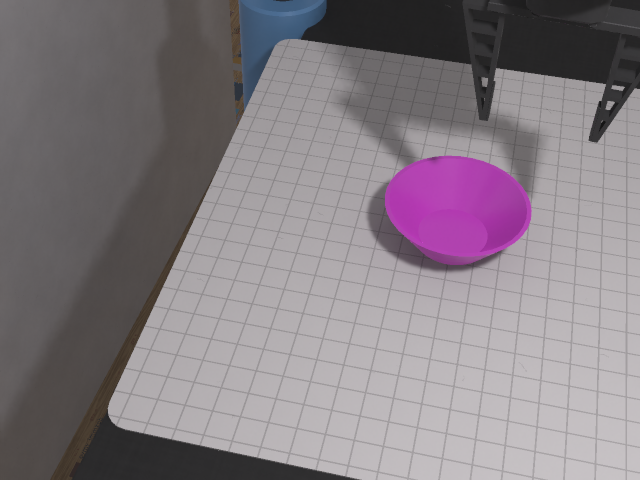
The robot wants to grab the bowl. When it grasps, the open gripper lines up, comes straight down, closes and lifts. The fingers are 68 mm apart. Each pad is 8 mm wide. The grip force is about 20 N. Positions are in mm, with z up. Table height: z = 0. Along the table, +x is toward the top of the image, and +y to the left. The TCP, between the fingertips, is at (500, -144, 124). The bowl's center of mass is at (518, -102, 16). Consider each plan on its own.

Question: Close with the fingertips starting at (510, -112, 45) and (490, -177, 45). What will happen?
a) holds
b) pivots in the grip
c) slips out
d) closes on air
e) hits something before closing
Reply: d

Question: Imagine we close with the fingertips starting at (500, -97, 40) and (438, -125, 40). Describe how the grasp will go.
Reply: The fingers miss it, and close on air.

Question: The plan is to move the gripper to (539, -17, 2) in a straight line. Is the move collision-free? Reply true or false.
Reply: false
